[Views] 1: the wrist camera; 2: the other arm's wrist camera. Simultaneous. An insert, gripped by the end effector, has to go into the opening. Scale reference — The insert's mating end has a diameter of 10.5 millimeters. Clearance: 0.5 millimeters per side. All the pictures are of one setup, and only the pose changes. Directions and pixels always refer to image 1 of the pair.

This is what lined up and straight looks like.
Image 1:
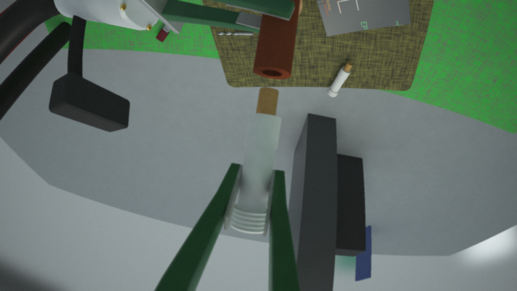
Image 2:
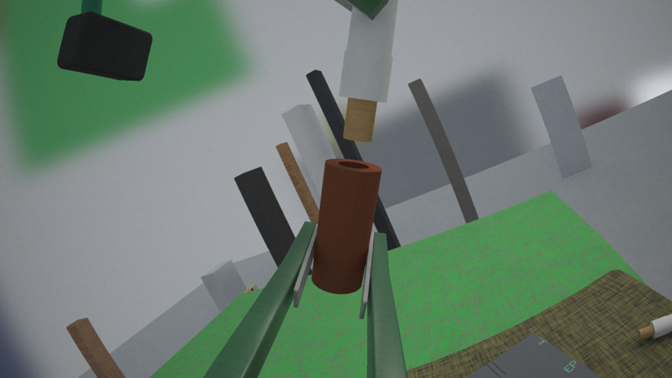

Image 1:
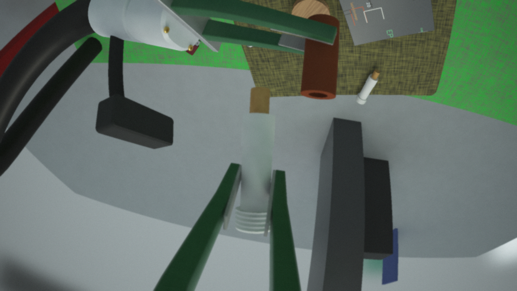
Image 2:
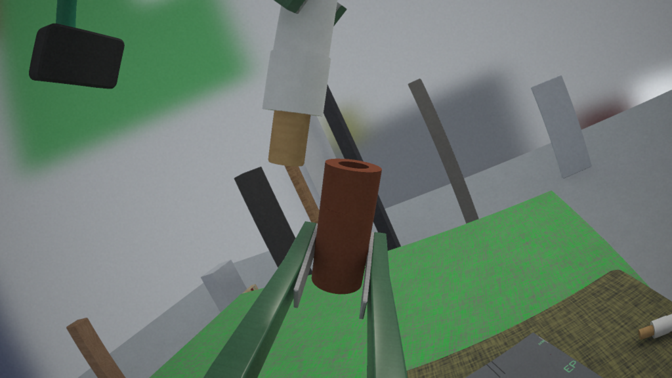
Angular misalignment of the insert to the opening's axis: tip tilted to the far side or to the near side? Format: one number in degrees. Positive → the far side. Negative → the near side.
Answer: 0.6
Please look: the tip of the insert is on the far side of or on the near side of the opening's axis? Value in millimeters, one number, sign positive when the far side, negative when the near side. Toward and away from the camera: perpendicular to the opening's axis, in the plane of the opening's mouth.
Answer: -11.7
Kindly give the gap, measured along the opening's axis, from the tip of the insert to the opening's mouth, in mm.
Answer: 3.4 mm

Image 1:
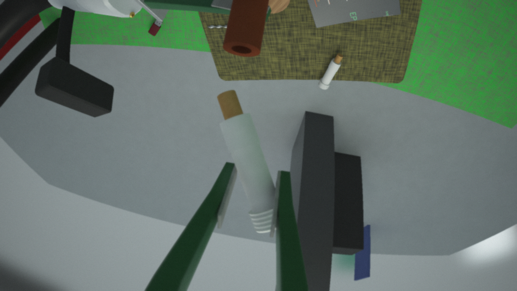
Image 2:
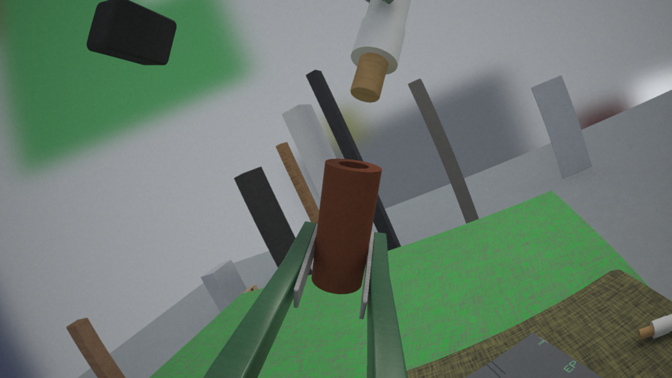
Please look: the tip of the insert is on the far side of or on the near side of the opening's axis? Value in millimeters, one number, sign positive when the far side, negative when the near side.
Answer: 2.1
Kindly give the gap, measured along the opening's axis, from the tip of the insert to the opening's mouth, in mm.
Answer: 25.6 mm

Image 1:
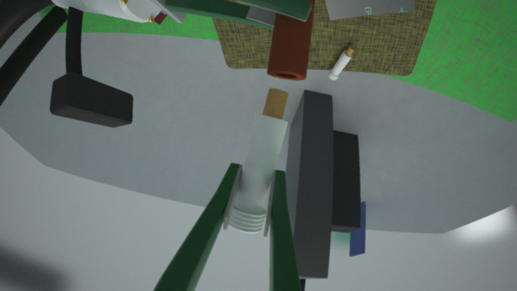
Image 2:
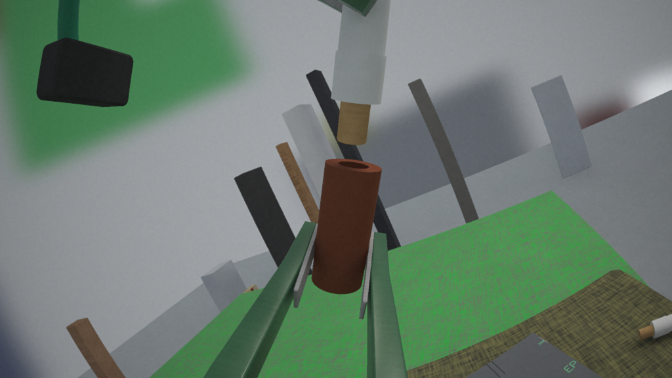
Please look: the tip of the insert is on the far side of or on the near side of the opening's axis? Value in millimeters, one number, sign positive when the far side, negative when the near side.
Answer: -1.5
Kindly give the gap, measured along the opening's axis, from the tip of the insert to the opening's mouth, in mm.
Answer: 8.8 mm
